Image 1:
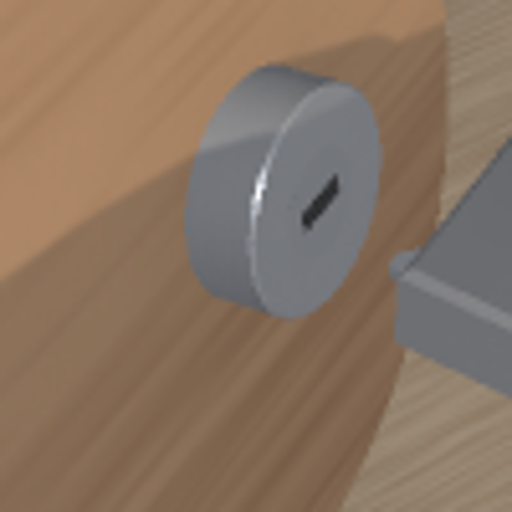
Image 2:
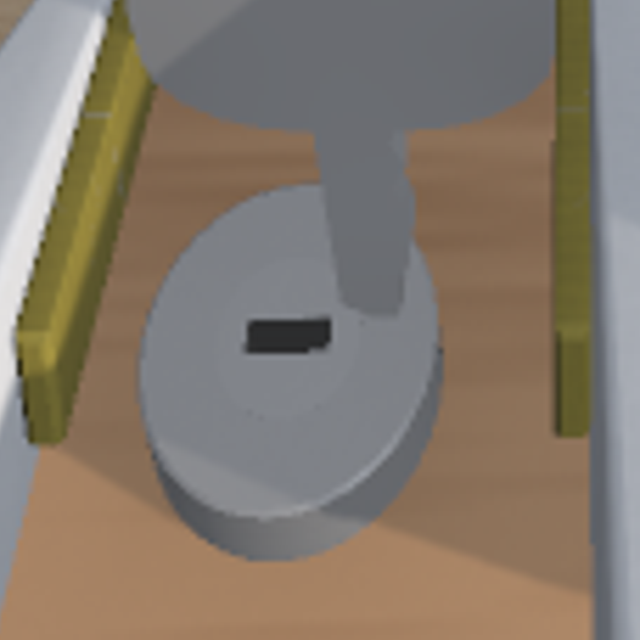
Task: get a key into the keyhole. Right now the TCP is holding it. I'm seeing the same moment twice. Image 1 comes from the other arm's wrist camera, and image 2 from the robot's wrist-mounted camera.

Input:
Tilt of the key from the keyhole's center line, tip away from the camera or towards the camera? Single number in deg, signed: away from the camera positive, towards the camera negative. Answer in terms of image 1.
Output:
4.6

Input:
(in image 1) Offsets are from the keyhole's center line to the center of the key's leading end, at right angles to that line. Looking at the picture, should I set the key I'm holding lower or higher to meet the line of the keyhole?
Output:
higher

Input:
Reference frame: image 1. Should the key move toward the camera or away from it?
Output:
away
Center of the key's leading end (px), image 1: (394, 266)
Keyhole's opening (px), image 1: (320, 203)
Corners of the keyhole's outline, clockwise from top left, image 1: (336, 172), (340, 191), (305, 234), (301, 215)
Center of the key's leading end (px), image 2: (385, 304)
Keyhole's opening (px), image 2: (288, 336)
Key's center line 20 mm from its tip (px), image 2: (370, 190)
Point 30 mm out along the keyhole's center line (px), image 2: (252, 141)
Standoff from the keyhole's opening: 15.5 mm
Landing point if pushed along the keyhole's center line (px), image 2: (398, 399)
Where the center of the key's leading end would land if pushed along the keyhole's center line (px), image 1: (262, 226)
